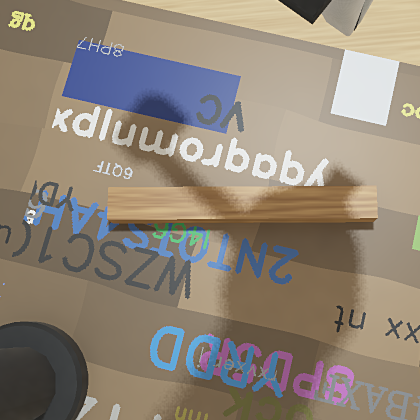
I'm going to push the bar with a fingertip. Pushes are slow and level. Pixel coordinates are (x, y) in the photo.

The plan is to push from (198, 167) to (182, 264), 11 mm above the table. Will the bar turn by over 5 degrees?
Yes.
